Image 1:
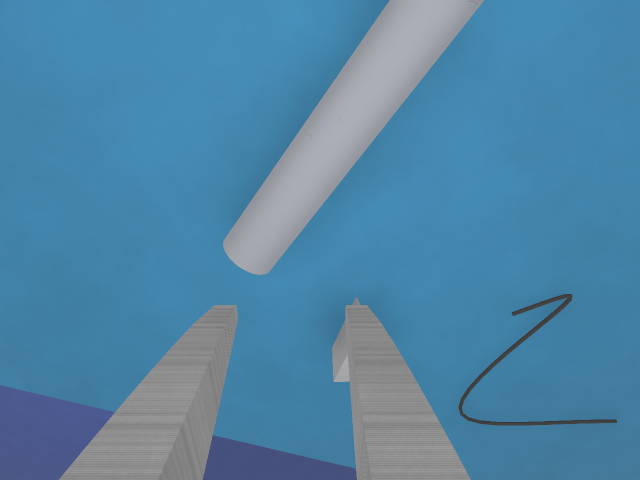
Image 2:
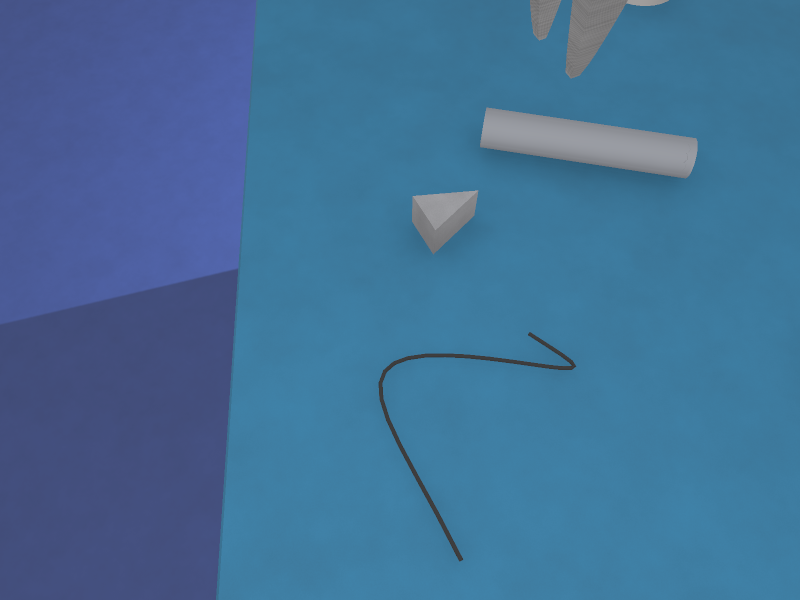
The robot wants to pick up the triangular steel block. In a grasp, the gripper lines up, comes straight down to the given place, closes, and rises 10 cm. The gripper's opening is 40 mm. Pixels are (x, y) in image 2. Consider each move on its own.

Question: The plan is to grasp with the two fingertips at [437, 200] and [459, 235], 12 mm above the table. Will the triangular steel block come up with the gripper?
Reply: Yes.

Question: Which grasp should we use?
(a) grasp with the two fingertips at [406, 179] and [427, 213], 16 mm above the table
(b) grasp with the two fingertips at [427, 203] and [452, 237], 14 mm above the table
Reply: (b)

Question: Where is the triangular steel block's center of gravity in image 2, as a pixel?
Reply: [441, 218]
